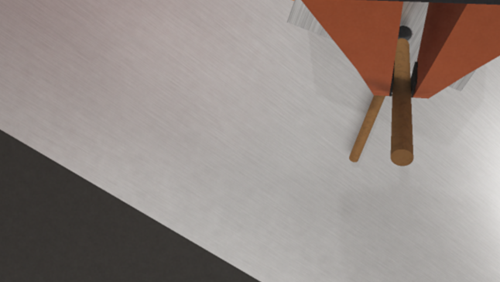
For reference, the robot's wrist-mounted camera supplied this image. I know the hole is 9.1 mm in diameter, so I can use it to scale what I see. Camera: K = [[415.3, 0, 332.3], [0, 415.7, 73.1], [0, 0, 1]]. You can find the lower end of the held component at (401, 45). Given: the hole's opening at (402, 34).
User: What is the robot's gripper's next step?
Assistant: It's lined up and straight, so push it straight in.
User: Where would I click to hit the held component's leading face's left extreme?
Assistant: (393, 45)
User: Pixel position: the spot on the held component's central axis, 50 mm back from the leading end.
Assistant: (401, 111)
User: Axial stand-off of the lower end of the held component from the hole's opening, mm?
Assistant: 12 mm
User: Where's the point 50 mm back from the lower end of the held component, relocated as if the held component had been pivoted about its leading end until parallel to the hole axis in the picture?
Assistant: (401, 112)
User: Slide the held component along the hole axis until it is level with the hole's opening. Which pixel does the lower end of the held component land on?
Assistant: (401, 33)
